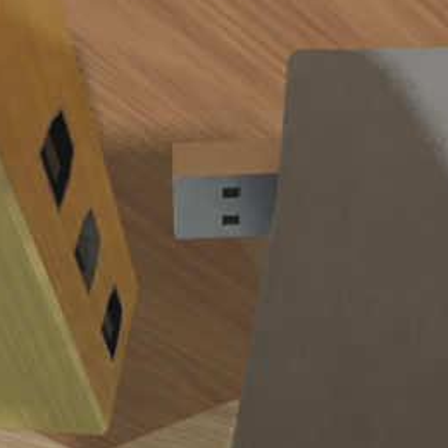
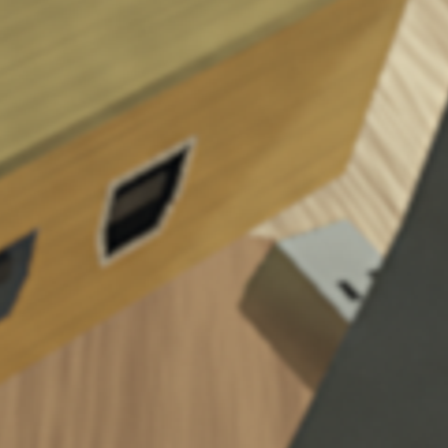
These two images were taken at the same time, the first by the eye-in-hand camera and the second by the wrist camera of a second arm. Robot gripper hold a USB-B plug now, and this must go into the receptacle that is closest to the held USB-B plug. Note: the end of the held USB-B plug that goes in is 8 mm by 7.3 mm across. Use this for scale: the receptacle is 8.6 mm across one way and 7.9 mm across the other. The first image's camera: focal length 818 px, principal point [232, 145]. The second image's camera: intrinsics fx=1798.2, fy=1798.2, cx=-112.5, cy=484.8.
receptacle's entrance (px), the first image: [58, 155]
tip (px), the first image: [173, 185]
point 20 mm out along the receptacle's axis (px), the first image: [243, 159]
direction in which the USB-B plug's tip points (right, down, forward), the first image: [-1.00, 0.03, -0.07]
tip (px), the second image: [284, 263]
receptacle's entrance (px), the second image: [141, 205]
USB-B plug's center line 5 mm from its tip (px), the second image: [330, 313]
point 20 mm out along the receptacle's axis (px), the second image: [346, 355]
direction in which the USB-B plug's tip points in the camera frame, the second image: [-0.57, -0.75, 0.35]
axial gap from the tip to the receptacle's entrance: 13.1 mm
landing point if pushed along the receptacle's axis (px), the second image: [150, 167]
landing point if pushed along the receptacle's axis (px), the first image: [50, 182]
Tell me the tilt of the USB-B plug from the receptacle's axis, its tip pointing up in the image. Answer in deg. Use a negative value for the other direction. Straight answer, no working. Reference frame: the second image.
11
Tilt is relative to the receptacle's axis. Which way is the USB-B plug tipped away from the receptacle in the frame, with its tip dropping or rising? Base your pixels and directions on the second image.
rising
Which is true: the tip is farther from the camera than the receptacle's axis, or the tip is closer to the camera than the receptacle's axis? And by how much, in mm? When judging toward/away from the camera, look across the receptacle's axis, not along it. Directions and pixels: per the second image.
2.7 mm closer
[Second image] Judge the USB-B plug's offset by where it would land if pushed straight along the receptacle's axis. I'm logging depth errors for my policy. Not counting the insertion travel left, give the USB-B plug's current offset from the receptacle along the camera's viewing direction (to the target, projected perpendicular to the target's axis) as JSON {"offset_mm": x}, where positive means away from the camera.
{"offset_mm": -2.7}
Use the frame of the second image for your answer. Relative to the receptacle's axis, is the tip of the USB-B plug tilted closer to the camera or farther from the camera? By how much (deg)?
2° closer
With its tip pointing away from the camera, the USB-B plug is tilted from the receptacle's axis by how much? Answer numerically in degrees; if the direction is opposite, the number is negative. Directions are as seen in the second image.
-2
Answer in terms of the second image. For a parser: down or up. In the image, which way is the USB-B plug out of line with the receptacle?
up
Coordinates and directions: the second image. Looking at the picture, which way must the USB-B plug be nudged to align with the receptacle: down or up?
Down
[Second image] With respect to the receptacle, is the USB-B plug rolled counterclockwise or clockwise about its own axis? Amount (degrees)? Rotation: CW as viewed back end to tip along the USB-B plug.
10° clockwise
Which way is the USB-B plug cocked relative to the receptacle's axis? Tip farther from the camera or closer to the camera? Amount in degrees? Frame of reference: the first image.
11° closer
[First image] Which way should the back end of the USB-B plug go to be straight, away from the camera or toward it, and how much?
Toward the camera, 11 degrees.
